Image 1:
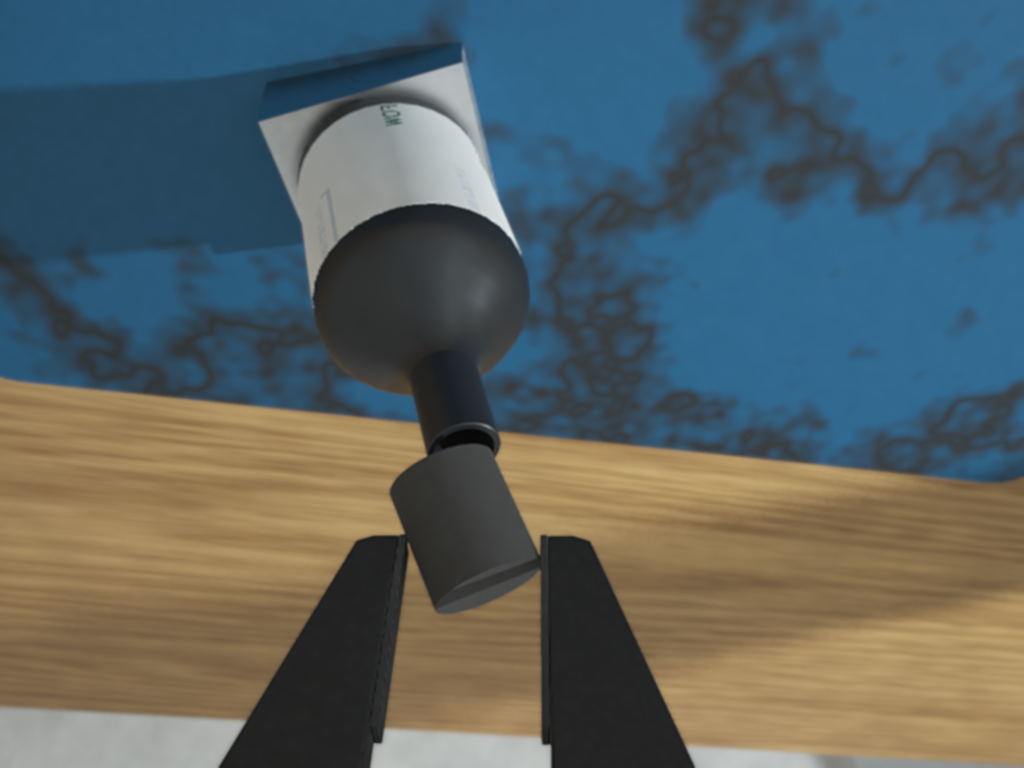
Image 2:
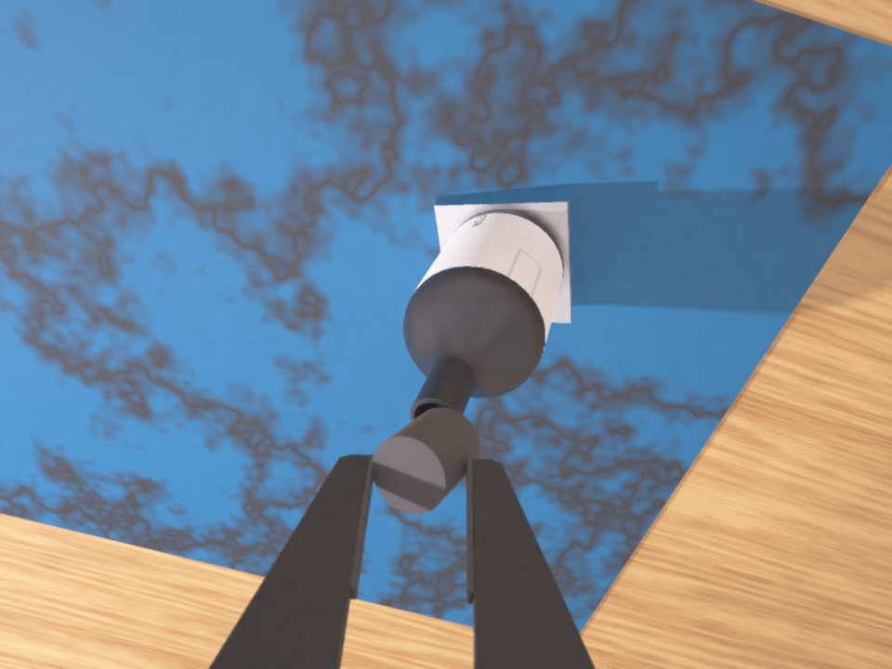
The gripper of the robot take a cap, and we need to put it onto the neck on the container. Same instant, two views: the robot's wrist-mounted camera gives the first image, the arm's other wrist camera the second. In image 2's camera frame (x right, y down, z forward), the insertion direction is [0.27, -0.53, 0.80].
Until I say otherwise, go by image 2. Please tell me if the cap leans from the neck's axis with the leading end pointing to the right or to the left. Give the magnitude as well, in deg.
15° right
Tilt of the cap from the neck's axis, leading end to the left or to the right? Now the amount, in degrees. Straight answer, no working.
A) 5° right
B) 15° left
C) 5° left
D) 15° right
D
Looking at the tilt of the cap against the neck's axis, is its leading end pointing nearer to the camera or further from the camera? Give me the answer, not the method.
Further
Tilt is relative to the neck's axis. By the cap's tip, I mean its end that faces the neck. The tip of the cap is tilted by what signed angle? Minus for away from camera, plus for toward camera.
-14°
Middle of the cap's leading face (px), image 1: x=441, y=472
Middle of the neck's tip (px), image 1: x=464, y=450
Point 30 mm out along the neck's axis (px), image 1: x=509, y=614
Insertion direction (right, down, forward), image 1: [-0.24, -0.66, 0.71]
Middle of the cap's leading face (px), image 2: x=446, y=442
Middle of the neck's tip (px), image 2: x=433, y=419
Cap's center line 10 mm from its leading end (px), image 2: x=426, y=459
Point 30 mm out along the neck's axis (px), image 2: x=389, y=517
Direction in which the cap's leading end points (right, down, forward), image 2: [0.41, -0.22, 0.89]
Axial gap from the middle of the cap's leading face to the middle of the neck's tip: 0.0049 m
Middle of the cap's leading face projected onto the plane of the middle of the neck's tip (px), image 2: x=452, y=428
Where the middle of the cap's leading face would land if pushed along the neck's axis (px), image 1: x=435, y=449
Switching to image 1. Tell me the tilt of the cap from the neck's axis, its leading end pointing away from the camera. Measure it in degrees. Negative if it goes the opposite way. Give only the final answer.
-19
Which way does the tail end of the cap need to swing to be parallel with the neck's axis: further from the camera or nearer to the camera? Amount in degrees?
19° nearer
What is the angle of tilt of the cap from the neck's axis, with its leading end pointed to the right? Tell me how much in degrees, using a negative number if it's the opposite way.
-8
